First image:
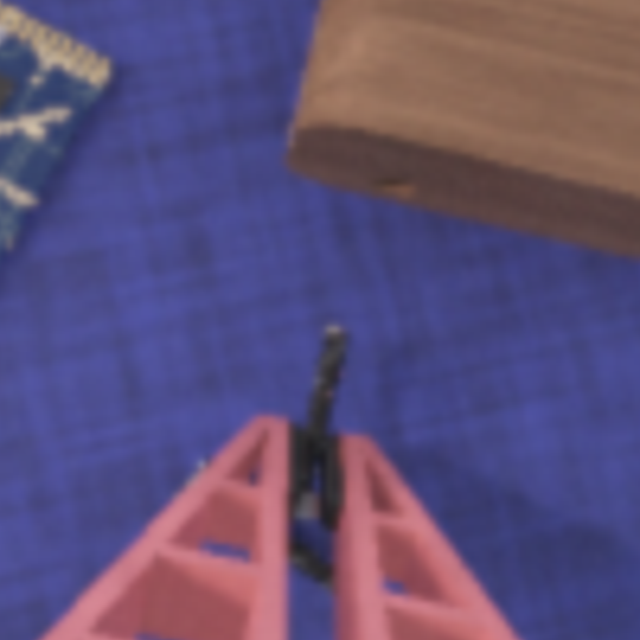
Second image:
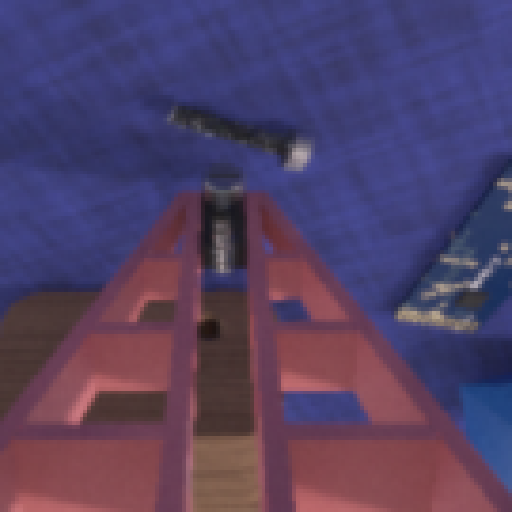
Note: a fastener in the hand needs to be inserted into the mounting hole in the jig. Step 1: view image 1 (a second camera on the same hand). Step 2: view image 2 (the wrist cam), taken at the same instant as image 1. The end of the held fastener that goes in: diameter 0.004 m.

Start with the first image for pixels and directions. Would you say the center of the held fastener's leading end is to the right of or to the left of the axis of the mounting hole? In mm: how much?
left, 3.1 mm
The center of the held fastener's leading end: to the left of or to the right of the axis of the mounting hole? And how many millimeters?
left, 3.1 mm
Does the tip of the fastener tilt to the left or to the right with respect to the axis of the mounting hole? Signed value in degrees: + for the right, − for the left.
1
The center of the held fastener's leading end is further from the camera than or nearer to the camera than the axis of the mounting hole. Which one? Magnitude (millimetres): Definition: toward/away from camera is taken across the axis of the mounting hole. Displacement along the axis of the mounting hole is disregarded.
nearer, 0.2 mm
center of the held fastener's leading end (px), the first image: (338, 329)
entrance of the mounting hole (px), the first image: (392, 186)
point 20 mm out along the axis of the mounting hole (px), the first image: (362, 324)
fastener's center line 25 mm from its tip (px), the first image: (298, 509)
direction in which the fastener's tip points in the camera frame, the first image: [0.22, -0.96, 0.16]
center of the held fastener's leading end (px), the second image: (222, 266)
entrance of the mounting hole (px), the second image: (208, 326)
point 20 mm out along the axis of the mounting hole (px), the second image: (207, 271)
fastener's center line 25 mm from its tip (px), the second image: (223, 179)
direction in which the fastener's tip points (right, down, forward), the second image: [0.02, 0.67, 0.74]
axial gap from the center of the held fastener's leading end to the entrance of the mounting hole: 21.4 mm
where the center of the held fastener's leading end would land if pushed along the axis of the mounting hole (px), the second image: (223, 326)
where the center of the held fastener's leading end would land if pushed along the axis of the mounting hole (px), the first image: (370, 181)
